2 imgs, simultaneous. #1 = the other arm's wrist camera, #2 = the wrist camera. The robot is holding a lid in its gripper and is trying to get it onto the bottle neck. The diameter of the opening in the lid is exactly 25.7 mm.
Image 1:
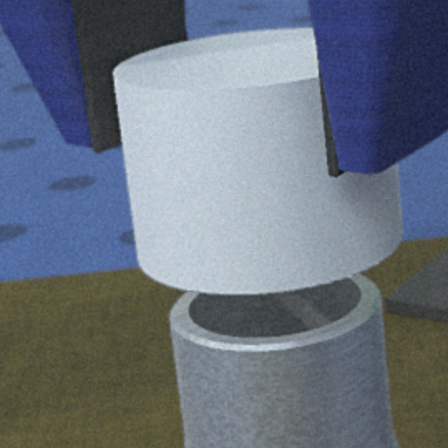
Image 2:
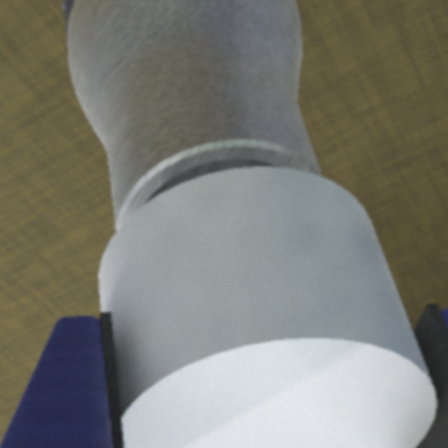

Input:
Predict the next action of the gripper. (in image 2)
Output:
It's lined up and straight, so push it straight on.
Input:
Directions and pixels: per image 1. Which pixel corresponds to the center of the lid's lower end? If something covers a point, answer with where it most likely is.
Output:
(270, 243)
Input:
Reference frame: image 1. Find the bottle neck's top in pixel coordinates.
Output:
(274, 300)
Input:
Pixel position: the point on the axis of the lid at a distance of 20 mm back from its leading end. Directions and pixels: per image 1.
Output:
(251, 68)
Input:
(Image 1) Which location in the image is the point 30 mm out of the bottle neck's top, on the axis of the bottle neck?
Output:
(246, 39)
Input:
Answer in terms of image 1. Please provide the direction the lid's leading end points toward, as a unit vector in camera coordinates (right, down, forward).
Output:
[0.10, 0.97, 0.24]
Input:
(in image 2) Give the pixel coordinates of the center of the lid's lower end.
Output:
(233, 269)
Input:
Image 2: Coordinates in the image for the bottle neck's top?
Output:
(221, 225)
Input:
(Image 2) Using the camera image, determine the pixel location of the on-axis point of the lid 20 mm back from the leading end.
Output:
(268, 424)
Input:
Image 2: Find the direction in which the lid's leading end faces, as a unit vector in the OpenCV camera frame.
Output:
[-0.02, -0.78, 0.63]
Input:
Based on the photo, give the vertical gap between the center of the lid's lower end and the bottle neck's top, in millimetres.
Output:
7 mm
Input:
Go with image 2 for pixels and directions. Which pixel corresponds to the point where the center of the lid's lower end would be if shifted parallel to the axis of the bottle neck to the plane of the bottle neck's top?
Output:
(223, 225)
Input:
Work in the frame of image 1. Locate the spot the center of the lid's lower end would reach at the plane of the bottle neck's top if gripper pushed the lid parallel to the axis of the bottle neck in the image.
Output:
(276, 300)
